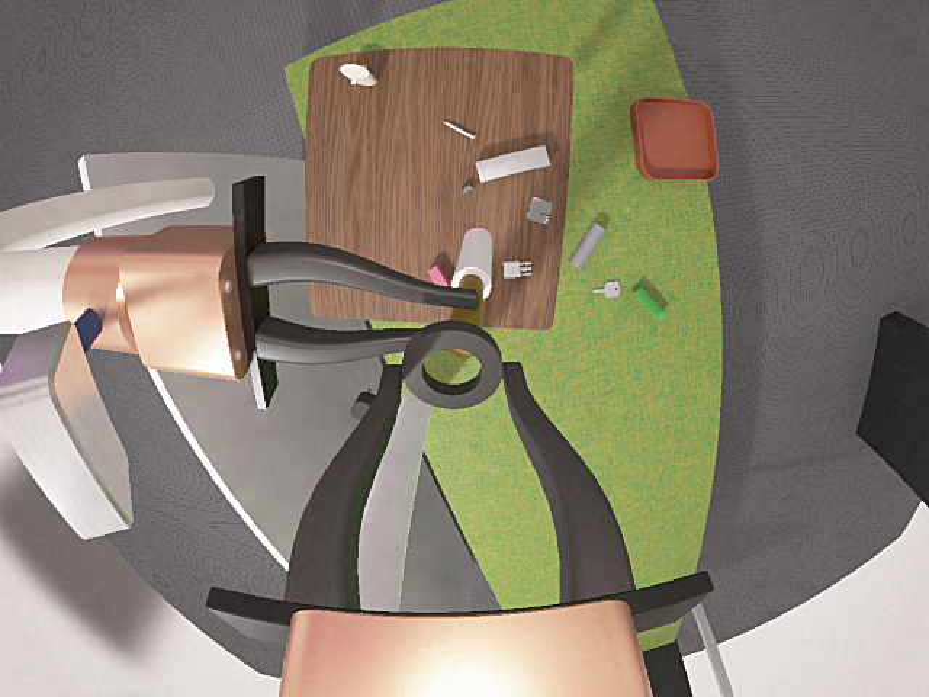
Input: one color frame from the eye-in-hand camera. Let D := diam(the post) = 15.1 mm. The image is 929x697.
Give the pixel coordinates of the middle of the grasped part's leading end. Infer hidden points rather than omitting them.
(452, 362)
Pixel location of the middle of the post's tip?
(462, 344)
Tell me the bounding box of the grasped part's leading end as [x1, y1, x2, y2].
[404, 319, 501, 398]
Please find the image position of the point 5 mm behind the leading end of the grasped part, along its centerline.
(452, 369)
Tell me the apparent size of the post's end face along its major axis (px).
30
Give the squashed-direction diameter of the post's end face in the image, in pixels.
25
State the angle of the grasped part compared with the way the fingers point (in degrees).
5
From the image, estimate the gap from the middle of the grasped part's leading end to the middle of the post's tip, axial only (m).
0.0070
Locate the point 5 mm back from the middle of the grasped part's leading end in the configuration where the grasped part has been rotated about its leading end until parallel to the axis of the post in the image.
(451, 369)
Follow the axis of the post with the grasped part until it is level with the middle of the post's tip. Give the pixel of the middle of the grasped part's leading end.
(454, 352)
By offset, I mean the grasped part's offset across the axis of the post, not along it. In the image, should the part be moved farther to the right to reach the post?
Yes
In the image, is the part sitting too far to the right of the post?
No
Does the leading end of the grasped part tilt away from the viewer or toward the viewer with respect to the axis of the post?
Toward
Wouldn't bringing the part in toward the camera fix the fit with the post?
Yes
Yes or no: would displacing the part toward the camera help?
Yes
